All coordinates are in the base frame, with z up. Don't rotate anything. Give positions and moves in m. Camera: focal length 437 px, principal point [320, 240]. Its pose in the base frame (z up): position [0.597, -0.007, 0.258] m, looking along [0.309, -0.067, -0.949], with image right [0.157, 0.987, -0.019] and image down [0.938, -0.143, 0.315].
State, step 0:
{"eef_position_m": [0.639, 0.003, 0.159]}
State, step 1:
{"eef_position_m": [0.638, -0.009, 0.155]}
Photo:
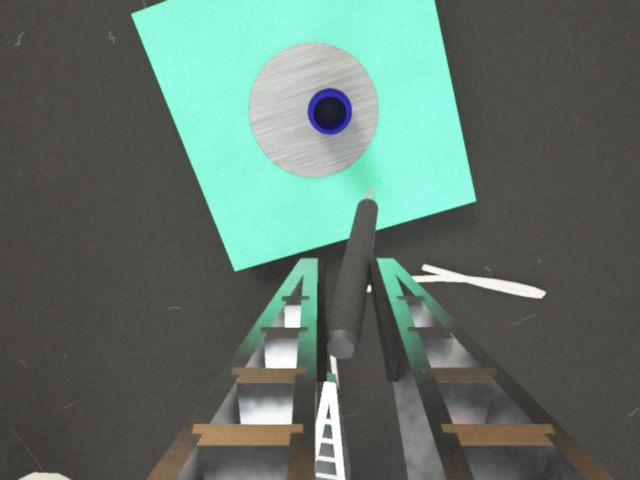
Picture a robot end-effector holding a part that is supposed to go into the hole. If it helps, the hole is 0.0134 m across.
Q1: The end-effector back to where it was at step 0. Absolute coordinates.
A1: [0.639, 0.003, 0.159]

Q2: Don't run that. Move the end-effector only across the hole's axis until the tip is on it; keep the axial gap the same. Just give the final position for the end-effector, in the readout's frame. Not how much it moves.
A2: [0.610, -0.021, 0.155]
